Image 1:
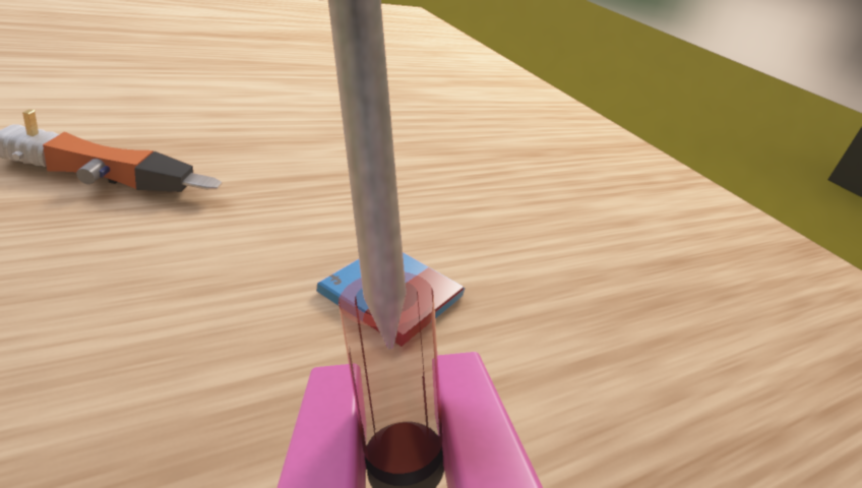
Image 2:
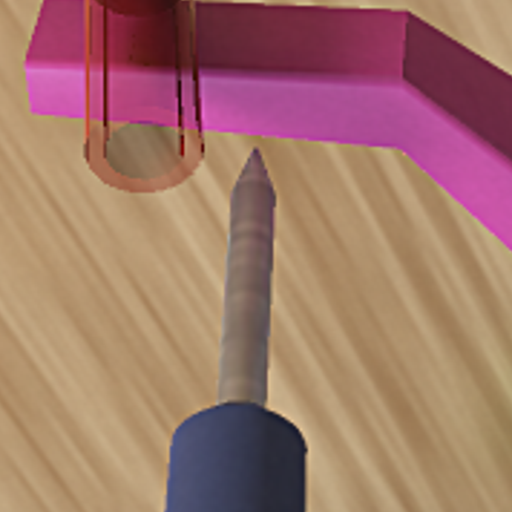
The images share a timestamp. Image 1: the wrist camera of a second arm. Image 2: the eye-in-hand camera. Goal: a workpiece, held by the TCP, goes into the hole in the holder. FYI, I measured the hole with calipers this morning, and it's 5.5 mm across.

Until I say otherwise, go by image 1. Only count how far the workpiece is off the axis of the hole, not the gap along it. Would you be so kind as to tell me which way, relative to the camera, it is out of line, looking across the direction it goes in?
Toward the camera
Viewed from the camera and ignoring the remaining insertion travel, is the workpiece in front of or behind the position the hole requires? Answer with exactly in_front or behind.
in_front
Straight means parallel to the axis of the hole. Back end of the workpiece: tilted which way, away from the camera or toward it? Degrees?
Away from the camera, 6°
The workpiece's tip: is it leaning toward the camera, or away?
toward
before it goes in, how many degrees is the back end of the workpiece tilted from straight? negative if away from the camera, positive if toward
-6°
